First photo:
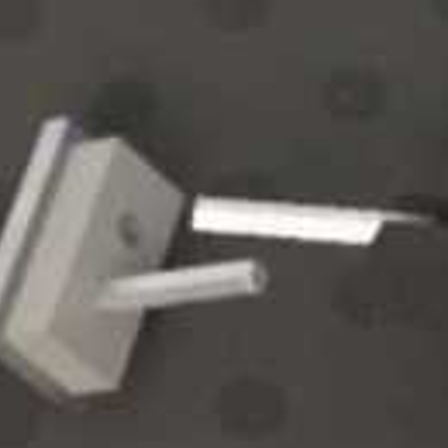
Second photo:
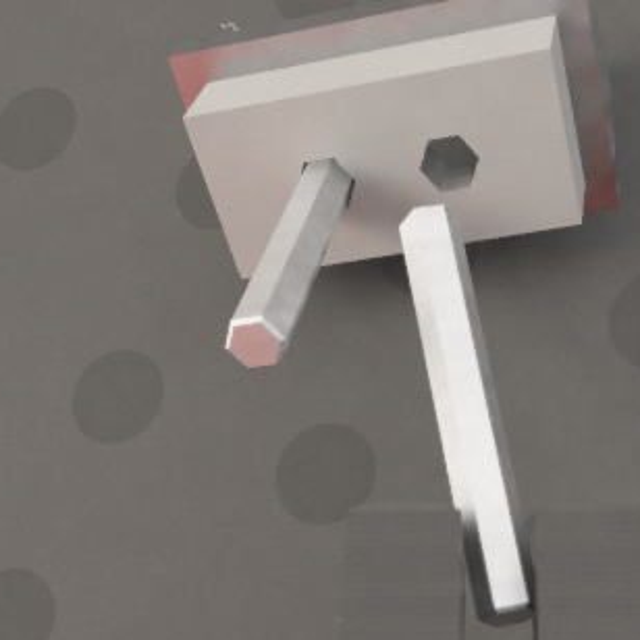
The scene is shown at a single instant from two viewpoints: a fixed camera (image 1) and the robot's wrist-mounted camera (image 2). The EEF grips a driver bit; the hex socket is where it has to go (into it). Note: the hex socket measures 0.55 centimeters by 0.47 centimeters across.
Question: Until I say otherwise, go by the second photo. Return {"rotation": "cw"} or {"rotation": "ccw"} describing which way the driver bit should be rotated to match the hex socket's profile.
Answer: {"rotation": "ccw"}

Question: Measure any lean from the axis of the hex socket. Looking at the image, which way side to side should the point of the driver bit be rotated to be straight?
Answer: Right

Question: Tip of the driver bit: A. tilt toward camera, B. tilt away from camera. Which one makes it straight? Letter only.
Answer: B

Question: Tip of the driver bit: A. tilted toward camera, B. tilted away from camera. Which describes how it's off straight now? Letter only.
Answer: A

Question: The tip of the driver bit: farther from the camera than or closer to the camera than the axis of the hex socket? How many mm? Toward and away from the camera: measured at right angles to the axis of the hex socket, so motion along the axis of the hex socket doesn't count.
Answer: closer, 1 mm
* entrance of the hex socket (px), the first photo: [131, 229]
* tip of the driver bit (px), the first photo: [196, 214]
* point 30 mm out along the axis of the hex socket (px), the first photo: [293, 204]
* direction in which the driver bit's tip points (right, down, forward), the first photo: [-0.99, -0.08, 0.07]
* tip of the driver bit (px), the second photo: [428, 219]
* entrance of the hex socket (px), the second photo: [449, 164]
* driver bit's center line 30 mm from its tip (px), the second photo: [501, 571]
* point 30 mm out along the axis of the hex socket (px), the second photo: [400, 337]
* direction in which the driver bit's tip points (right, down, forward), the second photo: [-0.19, -0.93, 0.30]
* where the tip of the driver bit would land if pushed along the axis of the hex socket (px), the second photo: [447, 153]
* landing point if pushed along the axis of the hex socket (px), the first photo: [127, 225]
